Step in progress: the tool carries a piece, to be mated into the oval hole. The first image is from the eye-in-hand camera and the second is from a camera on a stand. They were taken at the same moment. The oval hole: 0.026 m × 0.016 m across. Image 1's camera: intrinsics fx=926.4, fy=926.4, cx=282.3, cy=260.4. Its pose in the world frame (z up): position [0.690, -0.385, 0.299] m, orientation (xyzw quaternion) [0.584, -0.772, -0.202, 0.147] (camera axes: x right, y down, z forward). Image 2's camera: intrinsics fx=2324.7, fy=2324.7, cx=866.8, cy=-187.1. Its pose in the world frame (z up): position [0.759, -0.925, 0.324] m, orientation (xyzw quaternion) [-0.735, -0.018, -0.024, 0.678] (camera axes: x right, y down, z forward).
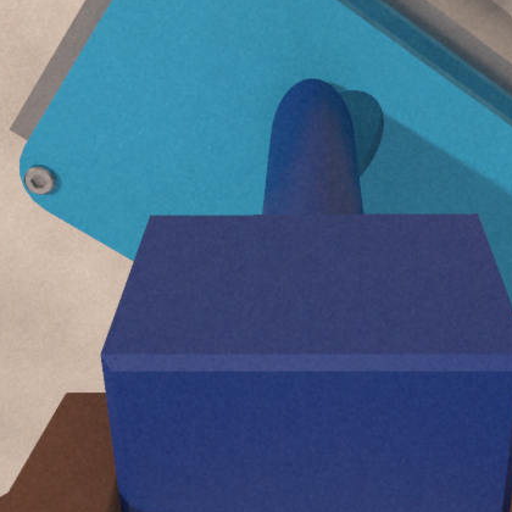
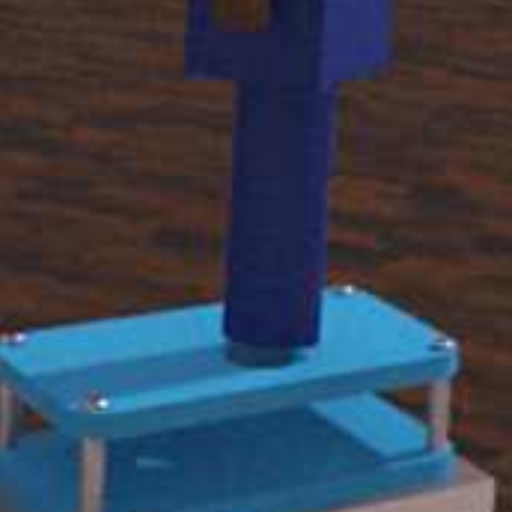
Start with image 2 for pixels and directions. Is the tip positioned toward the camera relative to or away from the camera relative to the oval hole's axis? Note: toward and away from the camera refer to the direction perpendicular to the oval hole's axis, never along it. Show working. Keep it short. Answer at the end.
Image 2: tip at (270, 337), oval hole at (255, 353)
Image 1: tip at (312, 146), oval hole at (328, 150)
Let g be the gap along the axis, d the offset away from image 2's camera, and s the offset to the right in image 2
s ≈ 3.4 mm
In image 2 it looks 3.7 mm out along the axis: 0.95 g + 0.31 d = 3.7
In image 1 it looks -2.8 mm across the axis (right is positive): -0.92 d - 0.39 s = -2.8
Solving: g = 3.4 mm, d = 1.6 mm
Answer: away
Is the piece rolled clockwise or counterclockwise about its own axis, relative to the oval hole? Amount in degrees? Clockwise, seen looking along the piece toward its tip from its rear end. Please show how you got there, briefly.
Across its tip, its midline runs from (224, 330) to (316, 345)
Matched to the oval hole, that would run from (248, 324) to (293, 352)
So it's rolled about 36° counterclockwise
Answer: counterclockwise, 36°
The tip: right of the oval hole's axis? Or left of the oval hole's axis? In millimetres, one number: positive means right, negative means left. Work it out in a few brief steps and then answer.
Tip at (270, 337), oval hole at (255, 353)
Gap along the axis ≈ 3.4 mm
Pushed straight in, it lands at (269, 351)
Its miss has a component of 14.4 px right
Scale that way ≈ 4.26 px/mm
Offset = 14.4 / 4.26 = 3.4 mm
Answer: +3.4
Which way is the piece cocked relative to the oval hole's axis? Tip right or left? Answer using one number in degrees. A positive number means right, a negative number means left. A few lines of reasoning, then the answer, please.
Tip at (270, 337)
50 mm back along its center line: (283, 134)
If it were straight, that would be at (278, 135)
The difference has a component of 4.9 px right
At about 4.27 px/mm, that's 4.9 / 4.27 = 1.1 mm
Its rear end leans asin(1.1 / 50) = 1° that way, so its tip points left
Answer: -1
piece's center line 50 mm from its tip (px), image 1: (313, 283)
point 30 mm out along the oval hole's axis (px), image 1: (335, 224)
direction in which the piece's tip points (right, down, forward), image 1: [0.03, -0.47, 0.88]
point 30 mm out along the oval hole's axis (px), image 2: (260, 232)
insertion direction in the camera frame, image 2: [-0.06, 1.00, 0.08]
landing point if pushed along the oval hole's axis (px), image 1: (312, 139)
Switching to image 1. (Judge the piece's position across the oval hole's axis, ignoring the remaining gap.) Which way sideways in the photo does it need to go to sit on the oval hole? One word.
right
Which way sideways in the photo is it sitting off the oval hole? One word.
left
